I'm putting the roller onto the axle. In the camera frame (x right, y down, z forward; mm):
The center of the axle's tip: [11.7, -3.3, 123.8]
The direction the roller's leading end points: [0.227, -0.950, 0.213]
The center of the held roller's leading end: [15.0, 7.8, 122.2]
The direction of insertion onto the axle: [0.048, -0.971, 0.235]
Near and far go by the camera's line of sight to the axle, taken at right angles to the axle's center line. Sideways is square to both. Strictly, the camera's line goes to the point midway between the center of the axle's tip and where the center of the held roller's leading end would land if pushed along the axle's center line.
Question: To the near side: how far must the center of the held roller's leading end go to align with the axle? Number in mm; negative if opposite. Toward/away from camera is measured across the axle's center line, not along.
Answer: 1.3
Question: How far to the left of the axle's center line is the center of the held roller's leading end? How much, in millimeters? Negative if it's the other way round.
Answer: -3.8
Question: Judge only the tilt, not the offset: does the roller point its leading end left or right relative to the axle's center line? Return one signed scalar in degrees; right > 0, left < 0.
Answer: 10
